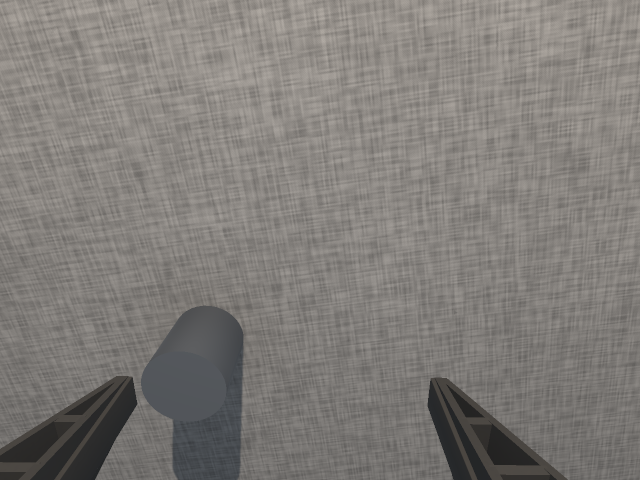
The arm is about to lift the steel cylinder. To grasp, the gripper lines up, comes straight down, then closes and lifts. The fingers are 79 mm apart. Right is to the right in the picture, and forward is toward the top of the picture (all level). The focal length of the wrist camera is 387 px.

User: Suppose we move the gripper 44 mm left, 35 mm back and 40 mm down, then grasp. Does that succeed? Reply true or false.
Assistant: false

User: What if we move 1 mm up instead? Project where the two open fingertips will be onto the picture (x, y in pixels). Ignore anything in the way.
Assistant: (133, 393) and (429, 394)

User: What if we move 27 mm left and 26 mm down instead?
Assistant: (89, 335) and (326, 337)

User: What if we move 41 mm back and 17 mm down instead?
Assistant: (176, 452) and (404, 453)

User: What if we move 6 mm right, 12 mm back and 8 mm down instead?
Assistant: (173, 402) and (436, 404)
